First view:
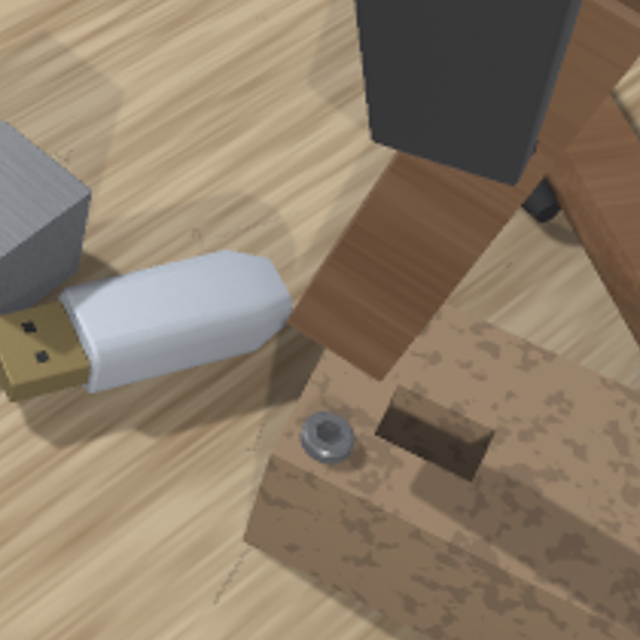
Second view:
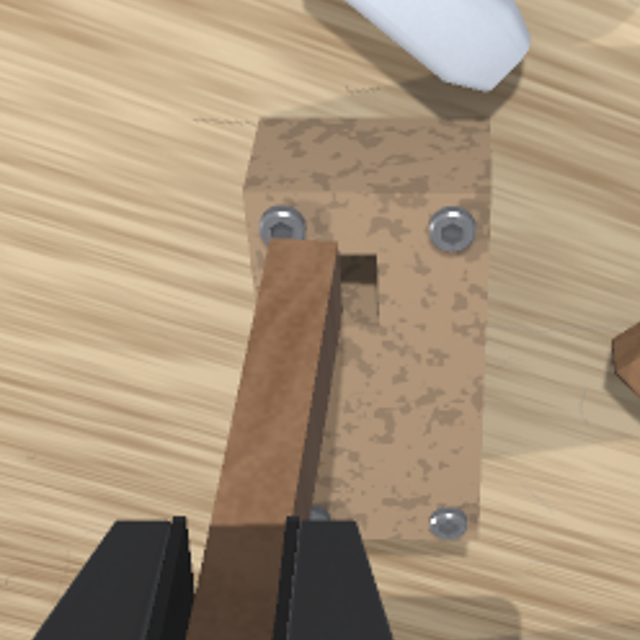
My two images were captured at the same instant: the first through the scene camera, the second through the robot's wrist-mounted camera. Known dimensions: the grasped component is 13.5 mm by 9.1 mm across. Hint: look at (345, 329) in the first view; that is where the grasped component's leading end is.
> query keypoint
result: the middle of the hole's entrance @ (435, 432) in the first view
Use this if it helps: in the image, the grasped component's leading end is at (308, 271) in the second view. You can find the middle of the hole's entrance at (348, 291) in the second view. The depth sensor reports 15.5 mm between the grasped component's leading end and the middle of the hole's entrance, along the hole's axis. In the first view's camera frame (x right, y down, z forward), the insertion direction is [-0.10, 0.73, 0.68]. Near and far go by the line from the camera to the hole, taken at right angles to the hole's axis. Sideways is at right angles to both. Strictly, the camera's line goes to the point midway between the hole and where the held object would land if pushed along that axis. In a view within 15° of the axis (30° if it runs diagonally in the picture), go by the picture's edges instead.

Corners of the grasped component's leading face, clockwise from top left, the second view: (277, 238), (332, 241), (337, 302), (285, 299)
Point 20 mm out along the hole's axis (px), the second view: (338, 376)

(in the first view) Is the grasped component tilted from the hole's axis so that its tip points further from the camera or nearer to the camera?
Further

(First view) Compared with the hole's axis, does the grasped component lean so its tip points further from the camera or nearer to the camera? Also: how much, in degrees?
4 deg further
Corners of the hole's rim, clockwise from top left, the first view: (398, 384), (495, 430), (473, 483), (374, 434)
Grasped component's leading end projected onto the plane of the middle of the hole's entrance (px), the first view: (320, 401)
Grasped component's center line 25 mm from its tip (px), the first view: (421, 225)
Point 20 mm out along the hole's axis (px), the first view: (475, 340)
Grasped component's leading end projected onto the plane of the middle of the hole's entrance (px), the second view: (318, 207)
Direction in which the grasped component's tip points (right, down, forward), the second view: [0.10, -0.82, 0.56]
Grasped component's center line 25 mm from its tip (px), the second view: (281, 416)

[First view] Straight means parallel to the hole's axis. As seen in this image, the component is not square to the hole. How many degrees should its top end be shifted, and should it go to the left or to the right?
10 degrees, to the left

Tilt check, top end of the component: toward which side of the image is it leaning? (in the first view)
Right

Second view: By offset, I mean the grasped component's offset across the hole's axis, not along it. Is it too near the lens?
Yes

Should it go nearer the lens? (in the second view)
No

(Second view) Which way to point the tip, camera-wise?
Away from the camera.

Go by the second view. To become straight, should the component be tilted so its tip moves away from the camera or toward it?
It should be tilted so its tip moves away from the camera.
